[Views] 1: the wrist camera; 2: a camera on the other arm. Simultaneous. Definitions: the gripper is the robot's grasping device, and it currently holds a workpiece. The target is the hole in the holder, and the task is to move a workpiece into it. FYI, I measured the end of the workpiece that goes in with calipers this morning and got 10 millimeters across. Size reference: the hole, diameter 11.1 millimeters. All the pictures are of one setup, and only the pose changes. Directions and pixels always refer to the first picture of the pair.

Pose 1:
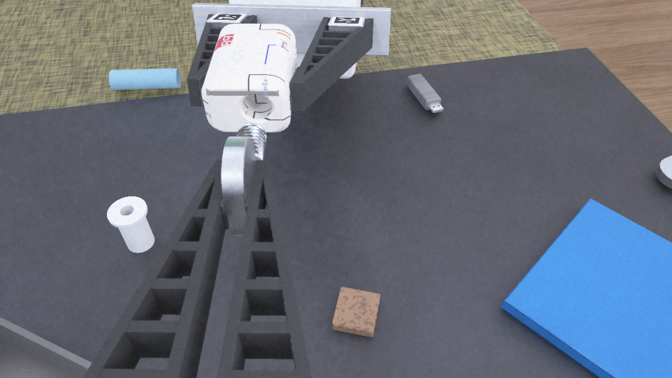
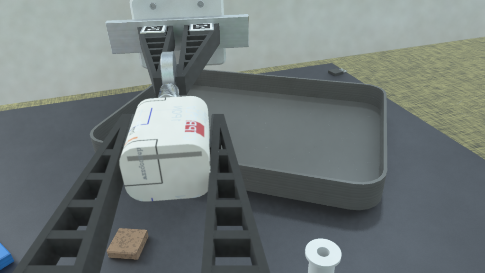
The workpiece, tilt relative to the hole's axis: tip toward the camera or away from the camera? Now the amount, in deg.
0°
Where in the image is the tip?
(252, 133)
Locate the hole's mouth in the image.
(256, 108)
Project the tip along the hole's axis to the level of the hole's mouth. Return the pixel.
(257, 108)
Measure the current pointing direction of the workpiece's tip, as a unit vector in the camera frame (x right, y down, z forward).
[0.00, -0.72, 0.69]
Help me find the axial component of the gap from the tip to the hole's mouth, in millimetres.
14

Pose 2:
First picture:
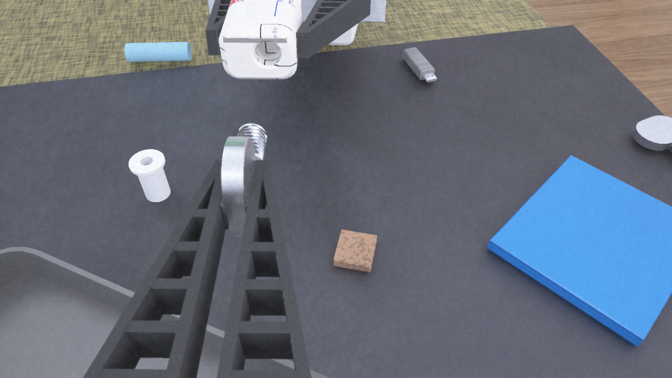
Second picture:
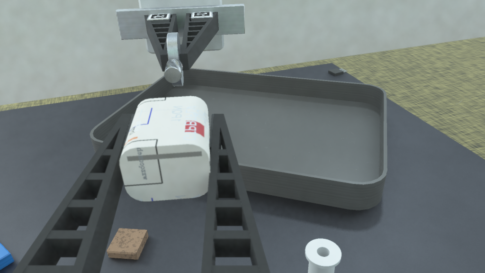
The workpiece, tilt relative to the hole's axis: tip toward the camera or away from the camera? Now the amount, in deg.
0°
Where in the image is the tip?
(252, 133)
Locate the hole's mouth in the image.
(267, 55)
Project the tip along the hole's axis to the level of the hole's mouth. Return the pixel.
(267, 55)
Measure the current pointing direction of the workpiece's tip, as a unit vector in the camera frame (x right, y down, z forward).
[0.01, -0.72, 0.69]
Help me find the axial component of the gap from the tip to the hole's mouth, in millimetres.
49

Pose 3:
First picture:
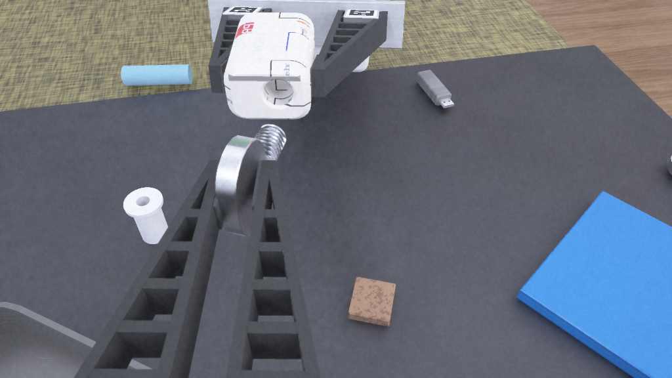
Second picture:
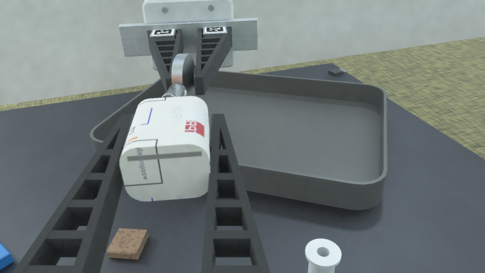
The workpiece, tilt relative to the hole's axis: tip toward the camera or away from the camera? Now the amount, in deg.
4° toward
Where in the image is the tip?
(273, 134)
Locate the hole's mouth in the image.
(278, 94)
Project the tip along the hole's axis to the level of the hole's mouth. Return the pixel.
(278, 100)
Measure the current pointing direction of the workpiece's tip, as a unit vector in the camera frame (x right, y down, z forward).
[0.27, -0.70, 0.66]
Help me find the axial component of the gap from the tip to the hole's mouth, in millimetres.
20

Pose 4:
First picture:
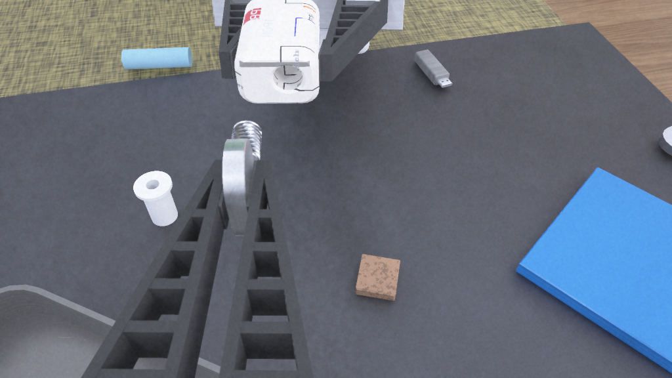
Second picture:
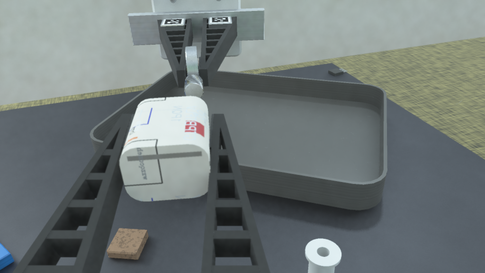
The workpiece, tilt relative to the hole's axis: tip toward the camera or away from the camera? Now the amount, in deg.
2° toward
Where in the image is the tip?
(247, 130)
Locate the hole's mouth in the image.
(287, 79)
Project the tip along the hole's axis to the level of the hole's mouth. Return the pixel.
(254, 81)
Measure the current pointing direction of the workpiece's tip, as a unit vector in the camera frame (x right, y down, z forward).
[-0.05, -0.77, 0.63]
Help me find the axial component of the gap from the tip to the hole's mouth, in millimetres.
27
